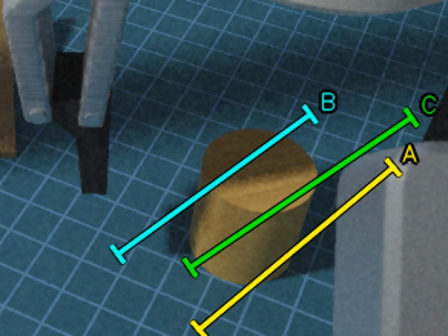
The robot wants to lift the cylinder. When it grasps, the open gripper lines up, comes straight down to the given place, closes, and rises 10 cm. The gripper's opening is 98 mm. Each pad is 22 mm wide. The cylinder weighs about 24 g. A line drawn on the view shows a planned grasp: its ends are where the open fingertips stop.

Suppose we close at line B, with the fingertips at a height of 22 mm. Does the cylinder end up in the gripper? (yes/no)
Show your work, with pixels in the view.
Open fingertips: [117, 254] and [310, 114]
Way in: clear.
The fingers overlap it by 16 mm from their tips.
Width at the pads: 35 mm
Once gripped, the pads press on it about 10° from head-on.
Weight: about 24 g
Center of mass: [249, 207], 11 mm horizontally from the middle of where it's gripped
The pads can hold that.
Answer: yes
